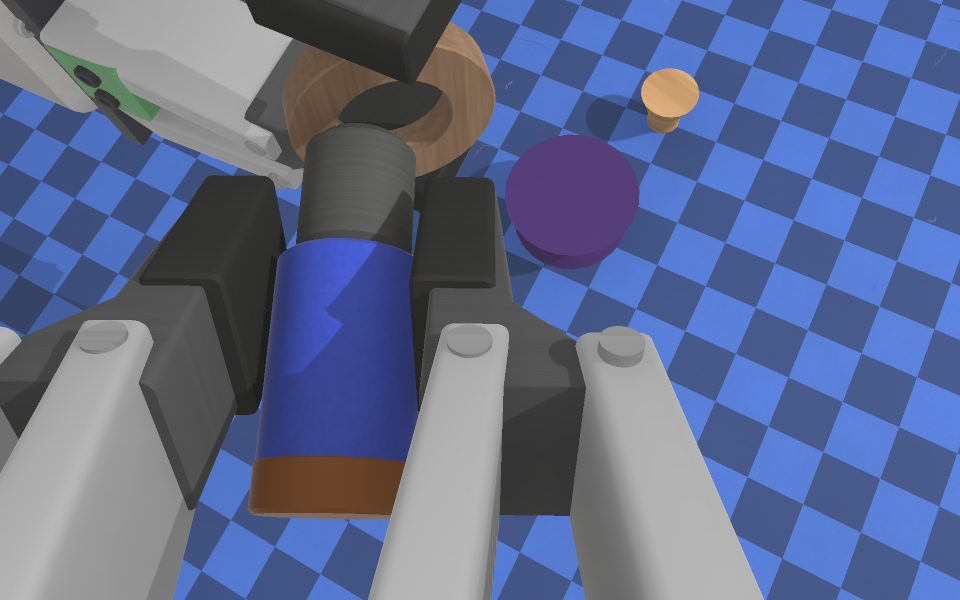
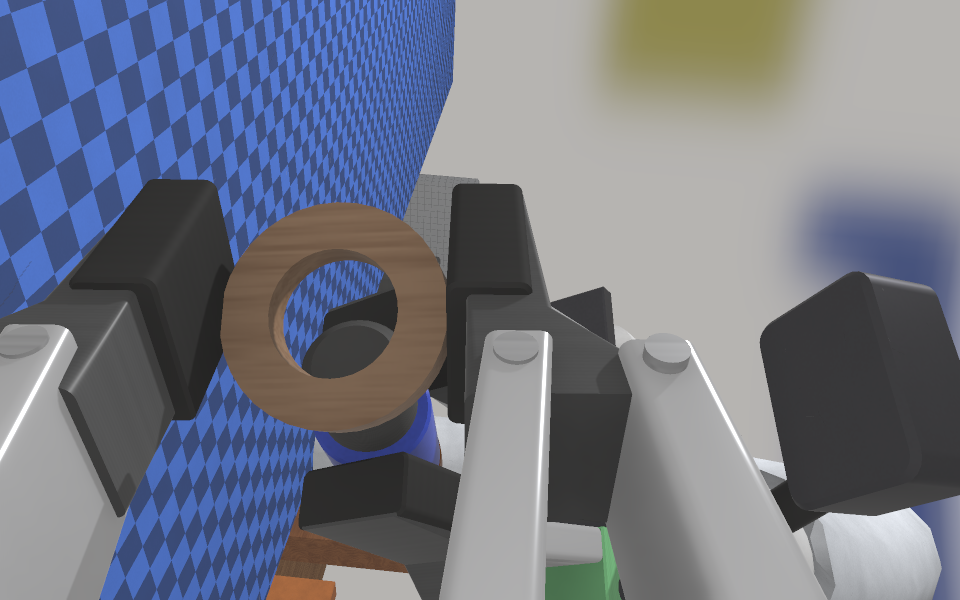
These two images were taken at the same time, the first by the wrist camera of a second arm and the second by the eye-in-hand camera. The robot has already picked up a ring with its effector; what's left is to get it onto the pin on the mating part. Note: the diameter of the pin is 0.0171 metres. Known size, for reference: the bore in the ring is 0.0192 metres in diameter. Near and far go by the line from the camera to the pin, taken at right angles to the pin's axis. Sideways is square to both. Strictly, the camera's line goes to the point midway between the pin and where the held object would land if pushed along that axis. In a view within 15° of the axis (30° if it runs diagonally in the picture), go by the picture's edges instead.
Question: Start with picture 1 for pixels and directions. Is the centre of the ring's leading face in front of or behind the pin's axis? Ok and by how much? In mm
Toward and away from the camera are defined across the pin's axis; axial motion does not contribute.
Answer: 0 mm

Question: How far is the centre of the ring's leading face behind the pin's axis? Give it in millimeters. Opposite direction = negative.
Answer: 0

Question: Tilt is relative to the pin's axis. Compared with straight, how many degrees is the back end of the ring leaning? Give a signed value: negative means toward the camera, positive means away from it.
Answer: +8°

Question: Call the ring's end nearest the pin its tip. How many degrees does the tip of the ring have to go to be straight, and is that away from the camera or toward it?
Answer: 8°, away from the camera

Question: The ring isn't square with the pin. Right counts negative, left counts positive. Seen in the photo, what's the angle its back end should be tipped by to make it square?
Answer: -15°
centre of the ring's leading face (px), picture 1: (395, 122)
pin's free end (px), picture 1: (362, 145)
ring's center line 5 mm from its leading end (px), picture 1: (388, 99)
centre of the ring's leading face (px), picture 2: (344, 320)
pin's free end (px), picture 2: (353, 363)
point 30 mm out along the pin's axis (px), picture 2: (313, 260)
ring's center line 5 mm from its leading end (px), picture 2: (334, 314)
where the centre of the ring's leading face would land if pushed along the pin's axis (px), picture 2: (349, 334)
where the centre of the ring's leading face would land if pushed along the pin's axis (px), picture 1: (393, 149)
